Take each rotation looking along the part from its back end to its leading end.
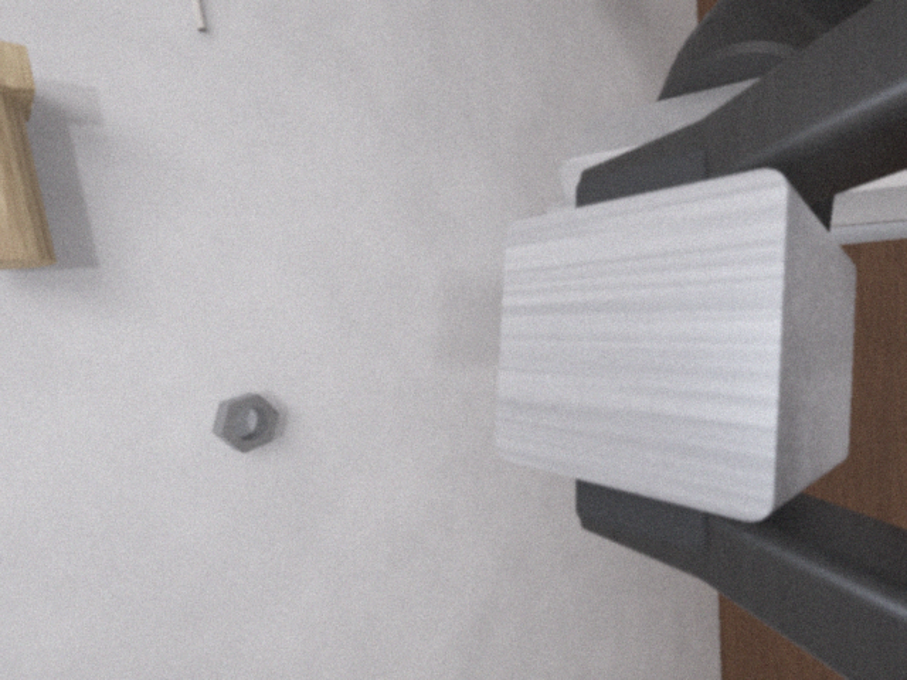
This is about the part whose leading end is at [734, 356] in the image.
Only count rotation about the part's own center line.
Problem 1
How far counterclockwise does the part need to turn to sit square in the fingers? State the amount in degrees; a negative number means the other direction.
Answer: 2
